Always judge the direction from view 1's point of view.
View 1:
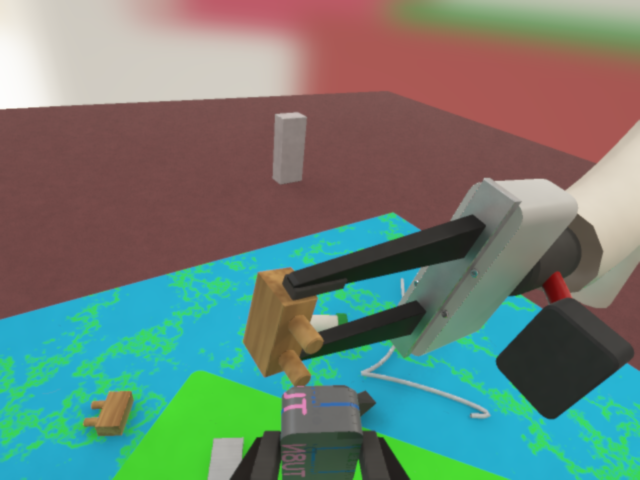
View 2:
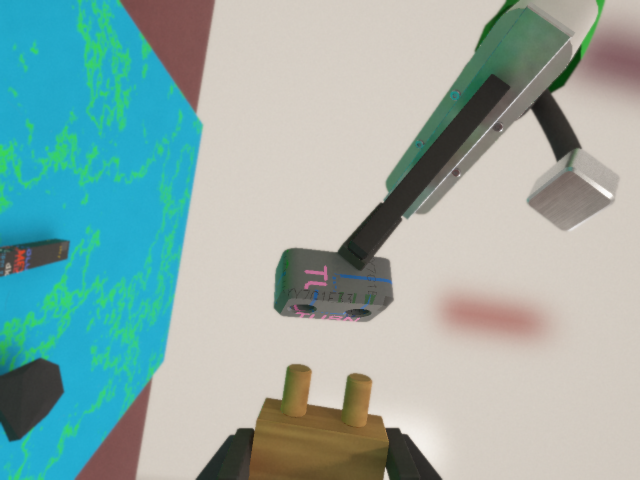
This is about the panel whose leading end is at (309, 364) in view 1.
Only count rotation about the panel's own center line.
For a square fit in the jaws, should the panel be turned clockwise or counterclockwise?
counterclockwise
